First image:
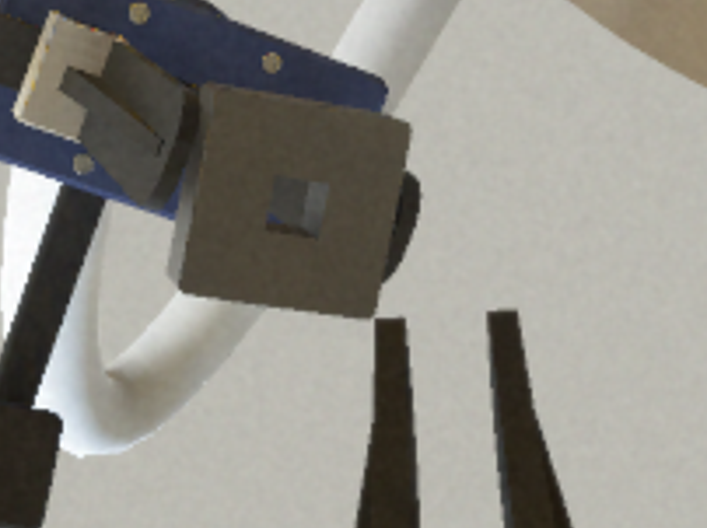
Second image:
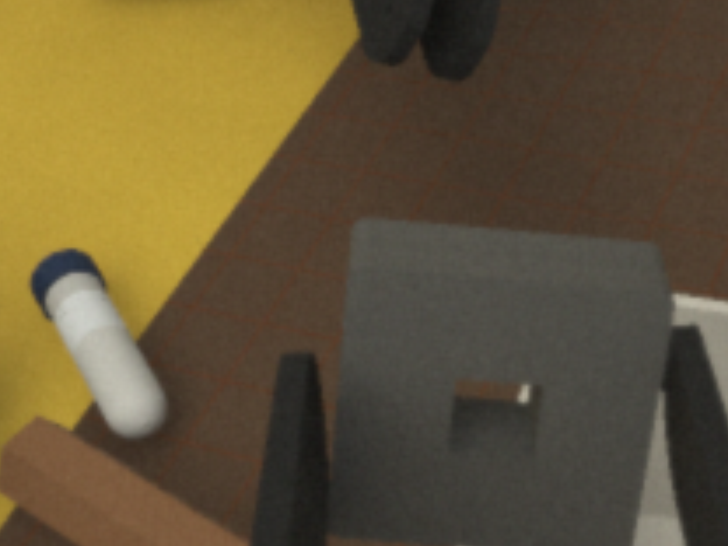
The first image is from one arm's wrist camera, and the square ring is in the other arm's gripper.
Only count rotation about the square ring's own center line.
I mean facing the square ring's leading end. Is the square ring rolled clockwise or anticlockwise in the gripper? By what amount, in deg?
10° anticlockwise
